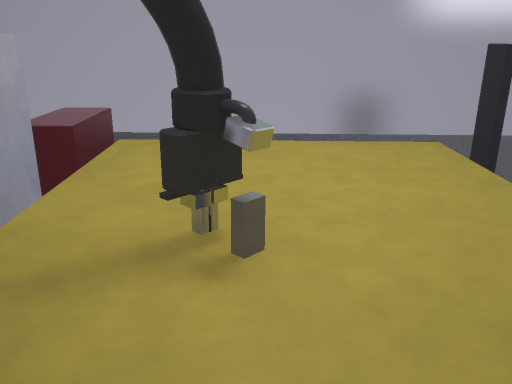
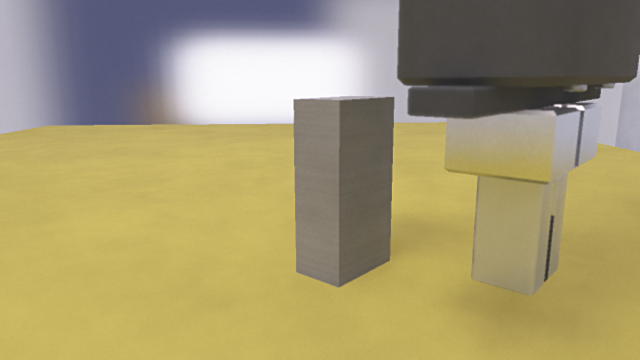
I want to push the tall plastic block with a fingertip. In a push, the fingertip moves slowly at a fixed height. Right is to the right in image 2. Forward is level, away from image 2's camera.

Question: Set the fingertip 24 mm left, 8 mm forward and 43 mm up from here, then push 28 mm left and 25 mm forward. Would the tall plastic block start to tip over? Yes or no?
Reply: Yes
